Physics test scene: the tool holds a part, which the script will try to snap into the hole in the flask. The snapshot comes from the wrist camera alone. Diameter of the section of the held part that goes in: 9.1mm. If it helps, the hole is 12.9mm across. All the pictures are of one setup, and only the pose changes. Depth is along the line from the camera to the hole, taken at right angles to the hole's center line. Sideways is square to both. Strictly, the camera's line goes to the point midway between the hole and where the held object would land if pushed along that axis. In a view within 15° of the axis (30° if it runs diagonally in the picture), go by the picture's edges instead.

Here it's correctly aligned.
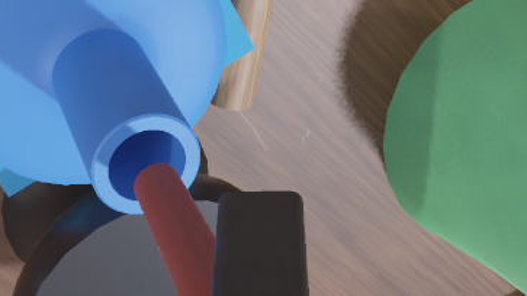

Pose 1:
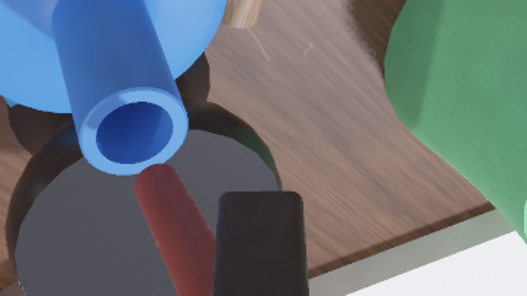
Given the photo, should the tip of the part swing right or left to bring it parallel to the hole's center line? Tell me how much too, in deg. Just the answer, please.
Right, 5°
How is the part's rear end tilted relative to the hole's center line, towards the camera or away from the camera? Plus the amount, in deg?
Towards, 9°
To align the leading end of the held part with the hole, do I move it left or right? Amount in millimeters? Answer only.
Left, 0.9 mm
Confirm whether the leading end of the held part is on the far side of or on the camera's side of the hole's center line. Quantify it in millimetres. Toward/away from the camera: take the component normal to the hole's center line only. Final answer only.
Far side, 1.0 mm
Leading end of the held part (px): (156, 184)
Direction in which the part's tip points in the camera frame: [-0.35, -0.30, 0.89]

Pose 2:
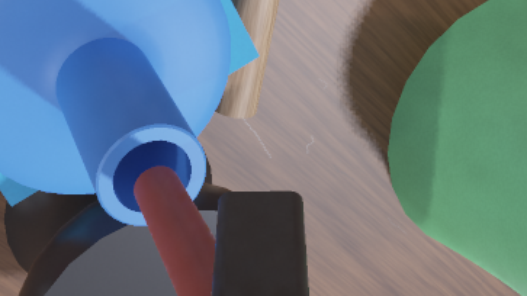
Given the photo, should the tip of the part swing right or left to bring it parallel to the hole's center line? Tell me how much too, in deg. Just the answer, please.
0°
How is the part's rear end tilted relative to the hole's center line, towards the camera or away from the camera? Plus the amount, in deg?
0°
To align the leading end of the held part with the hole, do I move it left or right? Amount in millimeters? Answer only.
Right, 0.2 mm
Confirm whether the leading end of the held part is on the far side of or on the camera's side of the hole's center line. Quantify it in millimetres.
Camera's side, 0.1 mm
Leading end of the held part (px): (156, 186)
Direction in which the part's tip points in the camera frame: [-0.35, -0.30, 0.89]

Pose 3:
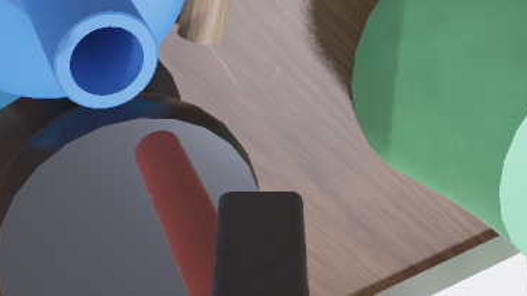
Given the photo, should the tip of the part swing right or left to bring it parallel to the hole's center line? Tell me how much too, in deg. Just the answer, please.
Left, 2°
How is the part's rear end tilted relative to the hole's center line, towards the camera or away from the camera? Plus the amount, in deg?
Away, 4°
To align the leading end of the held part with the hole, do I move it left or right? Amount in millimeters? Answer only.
Left, 0.4 mm
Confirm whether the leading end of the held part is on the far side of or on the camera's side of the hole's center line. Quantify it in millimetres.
Far side, 5.4 mm
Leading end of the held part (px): (157, 150)
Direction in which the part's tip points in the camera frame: [-0.34, -0.37, 0.86]

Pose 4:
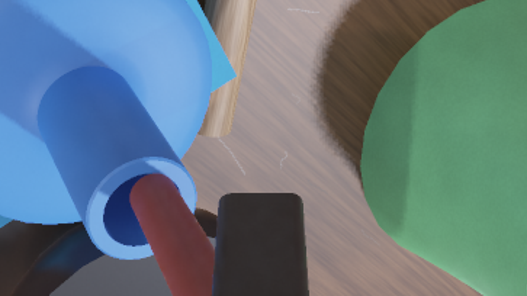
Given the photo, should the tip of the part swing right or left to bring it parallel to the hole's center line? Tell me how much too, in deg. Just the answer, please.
Left, 1°
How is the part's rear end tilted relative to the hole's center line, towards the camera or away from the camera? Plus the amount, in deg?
Towards, 2°
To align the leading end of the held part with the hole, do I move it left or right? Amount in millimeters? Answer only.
Left, 2.4 mm
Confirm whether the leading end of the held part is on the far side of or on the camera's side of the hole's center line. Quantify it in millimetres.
Camera's side, 1.8 mm
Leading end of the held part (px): (152, 194)
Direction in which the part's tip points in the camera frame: [-0.36, -0.28, 0.89]

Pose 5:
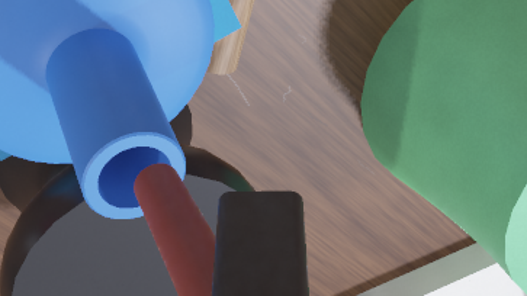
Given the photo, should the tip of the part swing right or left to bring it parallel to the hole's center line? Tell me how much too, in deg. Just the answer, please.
Right, 2°
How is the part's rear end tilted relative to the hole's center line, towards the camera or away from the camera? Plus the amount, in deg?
Towards, 7°
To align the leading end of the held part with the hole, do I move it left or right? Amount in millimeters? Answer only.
Left, 2.8 mm
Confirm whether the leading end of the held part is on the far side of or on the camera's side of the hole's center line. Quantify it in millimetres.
Camera's side, 8.7 mm
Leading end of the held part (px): (156, 184)
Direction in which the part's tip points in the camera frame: [-0.35, -0.30, 0.89]
